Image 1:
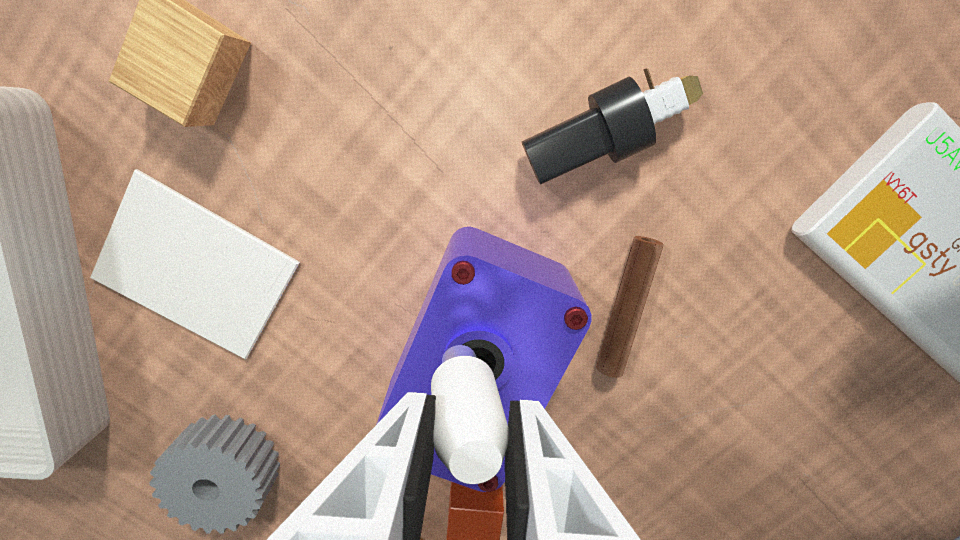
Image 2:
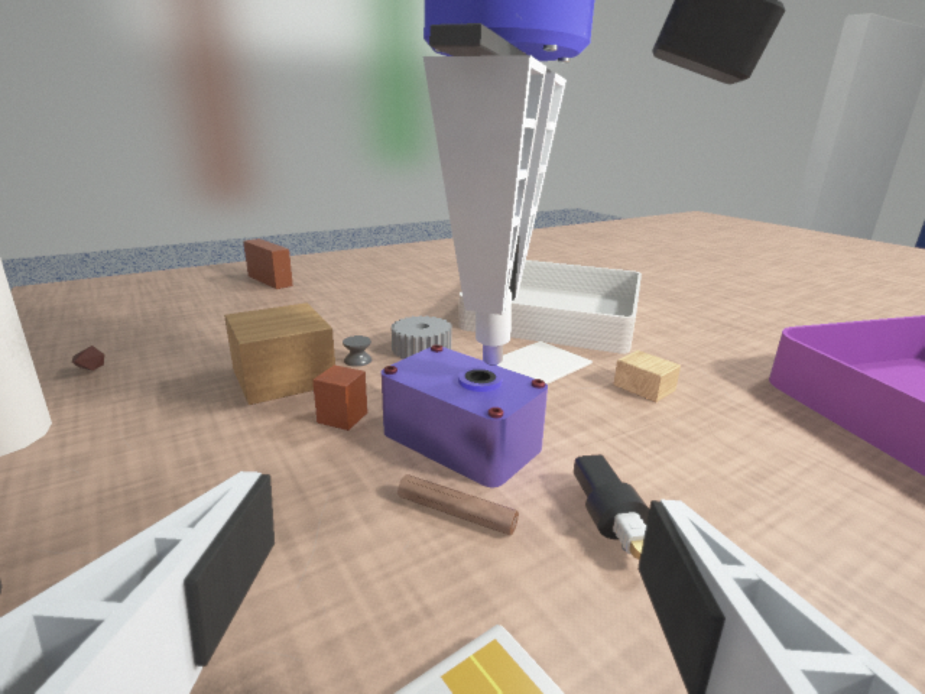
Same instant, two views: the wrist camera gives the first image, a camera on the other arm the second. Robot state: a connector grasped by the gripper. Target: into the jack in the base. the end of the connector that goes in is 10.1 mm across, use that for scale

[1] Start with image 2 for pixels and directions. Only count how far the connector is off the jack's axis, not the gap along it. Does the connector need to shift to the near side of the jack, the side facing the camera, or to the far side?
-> near

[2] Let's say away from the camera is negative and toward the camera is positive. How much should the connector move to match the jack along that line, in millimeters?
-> +4.7 mm

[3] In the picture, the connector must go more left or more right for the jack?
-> More left

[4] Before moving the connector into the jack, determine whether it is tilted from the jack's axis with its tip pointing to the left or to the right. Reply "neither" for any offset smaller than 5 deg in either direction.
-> neither

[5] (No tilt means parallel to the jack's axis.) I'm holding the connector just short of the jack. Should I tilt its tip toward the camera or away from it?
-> Toward the camera.
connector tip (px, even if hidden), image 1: (458, 358)
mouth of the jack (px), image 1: (478, 362)
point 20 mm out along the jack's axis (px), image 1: (478, 399)
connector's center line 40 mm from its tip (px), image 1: (473, 450)
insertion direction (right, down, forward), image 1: [0.01, -0.31, 0.95]
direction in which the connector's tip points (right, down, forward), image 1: [-0.11, -0.32, 0.94]
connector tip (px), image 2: (492, 361)
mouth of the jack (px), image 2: (480, 376)
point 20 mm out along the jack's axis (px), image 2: (481, 339)
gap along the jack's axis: 0.0060 m
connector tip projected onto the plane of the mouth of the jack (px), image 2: (492, 372)
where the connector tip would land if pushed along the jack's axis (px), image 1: (459, 348)
